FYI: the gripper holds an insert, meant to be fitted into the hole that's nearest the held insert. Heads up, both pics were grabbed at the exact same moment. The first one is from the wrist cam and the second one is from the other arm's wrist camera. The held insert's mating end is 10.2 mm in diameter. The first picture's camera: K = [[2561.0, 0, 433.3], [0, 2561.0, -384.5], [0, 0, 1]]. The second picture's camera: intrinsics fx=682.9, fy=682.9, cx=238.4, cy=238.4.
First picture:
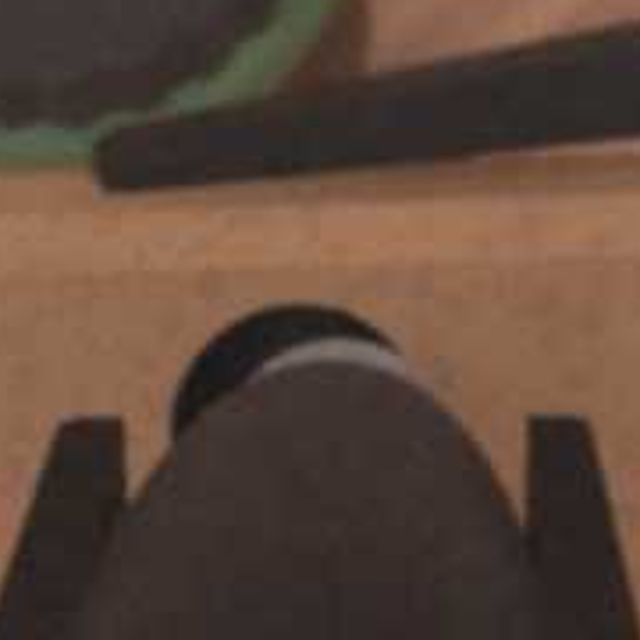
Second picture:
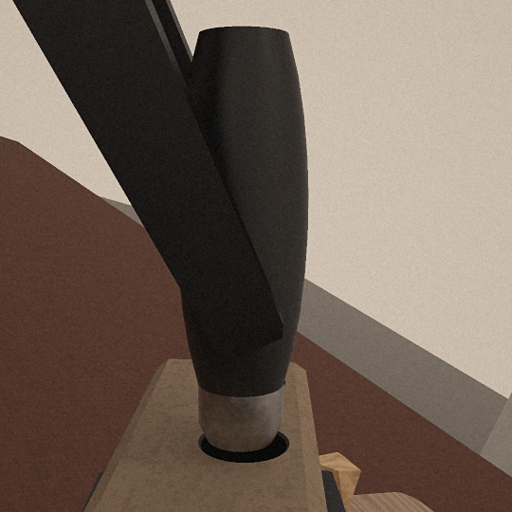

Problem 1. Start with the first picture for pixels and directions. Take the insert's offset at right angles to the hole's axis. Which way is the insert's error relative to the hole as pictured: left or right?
Right
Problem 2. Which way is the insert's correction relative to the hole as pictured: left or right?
Left
